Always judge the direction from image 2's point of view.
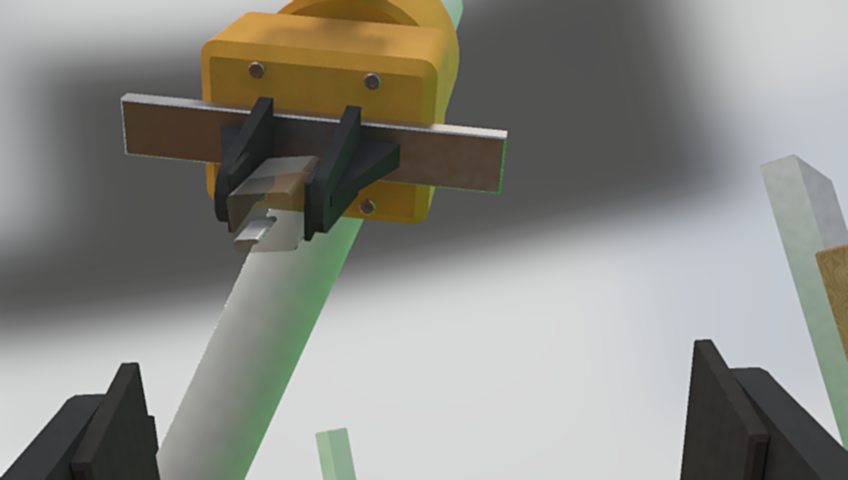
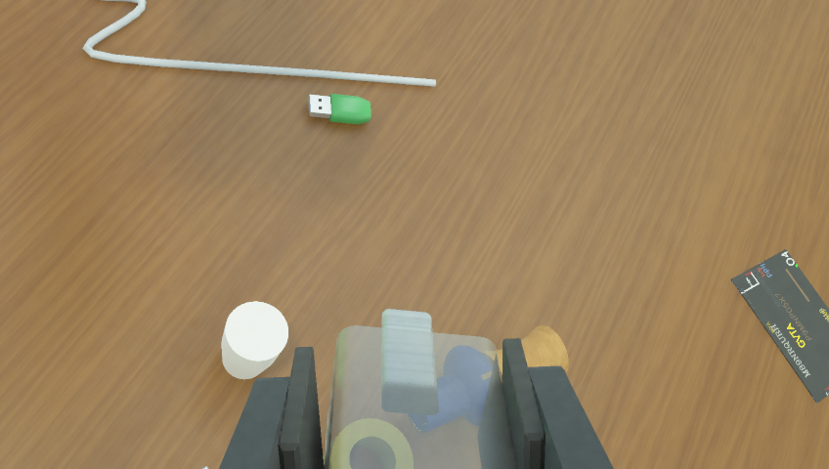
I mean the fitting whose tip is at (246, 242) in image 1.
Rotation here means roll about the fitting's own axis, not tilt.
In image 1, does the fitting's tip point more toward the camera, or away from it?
Toward
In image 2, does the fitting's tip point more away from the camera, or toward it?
Away
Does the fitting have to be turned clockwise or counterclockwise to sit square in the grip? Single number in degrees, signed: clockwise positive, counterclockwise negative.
-9
